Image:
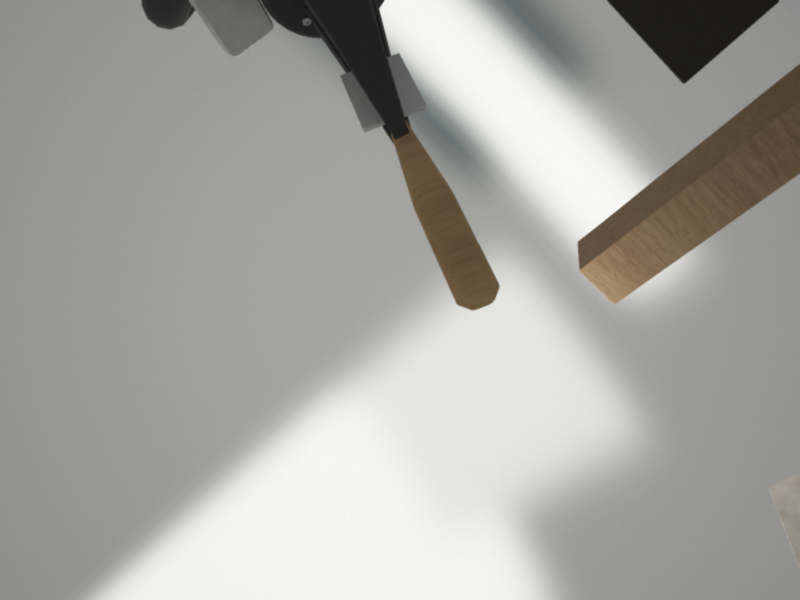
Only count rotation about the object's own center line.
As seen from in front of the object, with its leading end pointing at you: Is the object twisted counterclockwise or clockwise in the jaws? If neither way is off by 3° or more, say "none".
clockwise
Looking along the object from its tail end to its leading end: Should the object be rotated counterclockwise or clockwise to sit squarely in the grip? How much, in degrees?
7° clockwise
